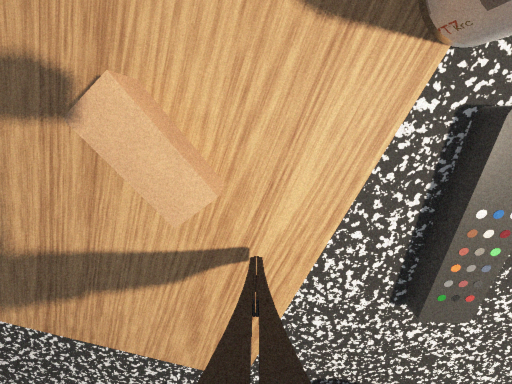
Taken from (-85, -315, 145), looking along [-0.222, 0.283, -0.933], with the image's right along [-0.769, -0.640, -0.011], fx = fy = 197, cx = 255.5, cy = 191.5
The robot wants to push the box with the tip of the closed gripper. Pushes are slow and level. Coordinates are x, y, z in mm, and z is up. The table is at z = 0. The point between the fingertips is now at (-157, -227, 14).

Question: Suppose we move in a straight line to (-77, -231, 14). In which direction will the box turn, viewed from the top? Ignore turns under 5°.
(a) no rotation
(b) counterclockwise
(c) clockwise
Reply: c

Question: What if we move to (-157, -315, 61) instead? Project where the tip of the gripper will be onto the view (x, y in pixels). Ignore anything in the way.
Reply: (372, 219)

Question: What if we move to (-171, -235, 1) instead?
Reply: (274, 256)
